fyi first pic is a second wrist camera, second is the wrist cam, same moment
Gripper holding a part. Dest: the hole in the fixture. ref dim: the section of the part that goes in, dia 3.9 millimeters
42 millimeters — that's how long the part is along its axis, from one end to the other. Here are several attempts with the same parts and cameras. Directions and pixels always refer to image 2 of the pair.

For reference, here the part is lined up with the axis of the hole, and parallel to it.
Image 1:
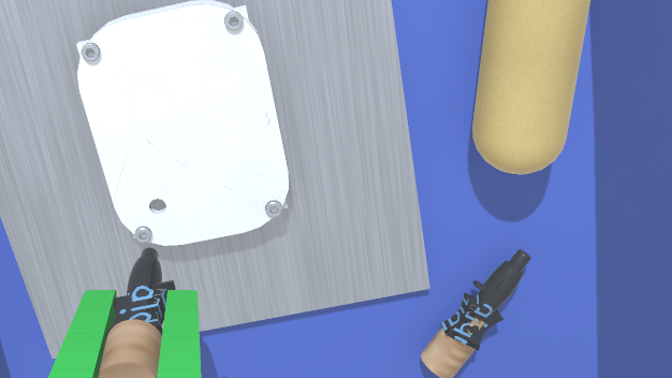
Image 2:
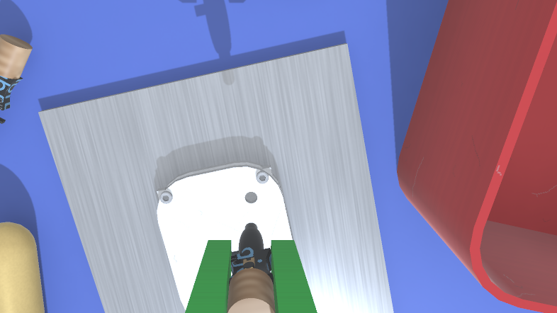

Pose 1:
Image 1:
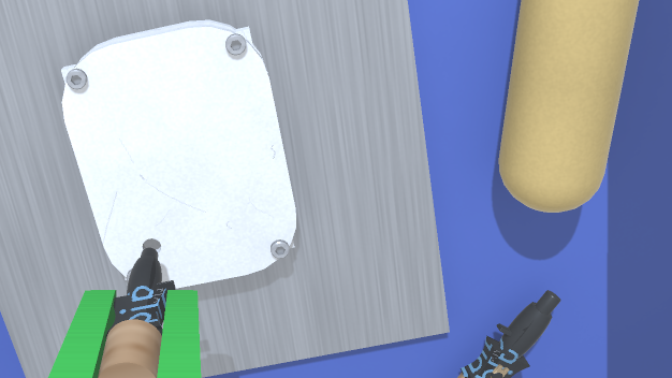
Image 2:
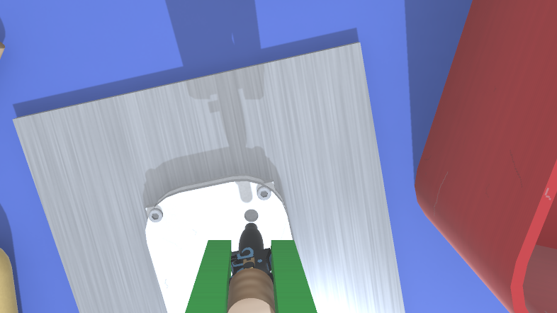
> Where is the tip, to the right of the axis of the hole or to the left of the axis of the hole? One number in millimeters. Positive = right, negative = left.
0.0

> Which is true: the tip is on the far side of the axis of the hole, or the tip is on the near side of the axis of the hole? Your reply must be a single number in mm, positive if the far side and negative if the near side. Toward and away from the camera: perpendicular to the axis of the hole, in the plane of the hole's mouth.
1.4
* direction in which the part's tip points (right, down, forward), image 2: [0.00, -0.22, 0.98]

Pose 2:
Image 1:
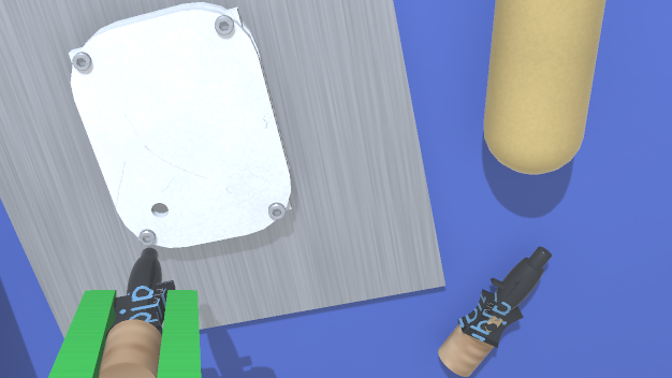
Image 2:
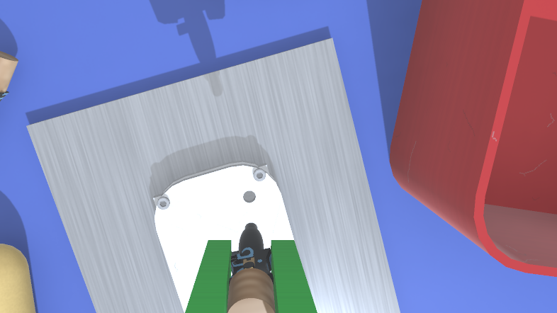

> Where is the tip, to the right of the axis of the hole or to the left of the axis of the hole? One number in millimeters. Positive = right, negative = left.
-1.4

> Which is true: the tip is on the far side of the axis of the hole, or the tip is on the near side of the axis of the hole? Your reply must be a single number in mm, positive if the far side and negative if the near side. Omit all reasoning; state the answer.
2.0
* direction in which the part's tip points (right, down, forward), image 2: [0.00, -0.22, 0.98]

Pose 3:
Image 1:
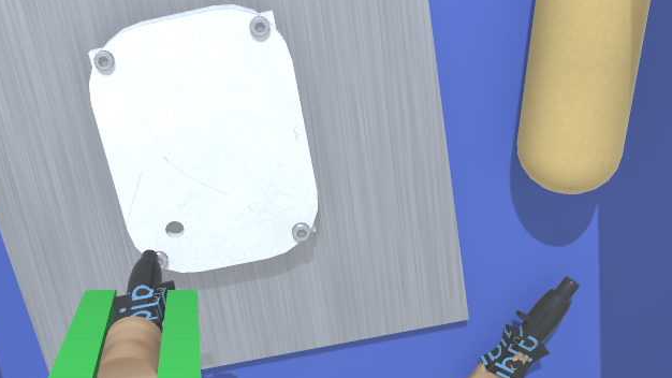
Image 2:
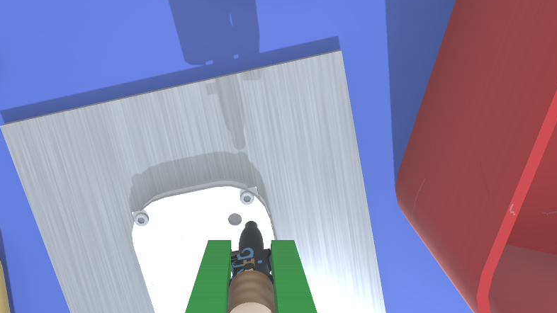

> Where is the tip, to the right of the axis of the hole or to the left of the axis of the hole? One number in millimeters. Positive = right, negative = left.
5.1

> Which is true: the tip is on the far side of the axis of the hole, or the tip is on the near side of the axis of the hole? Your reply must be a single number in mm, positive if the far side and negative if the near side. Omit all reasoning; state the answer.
-2.5
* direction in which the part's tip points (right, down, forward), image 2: [0.00, -0.26, 0.97]
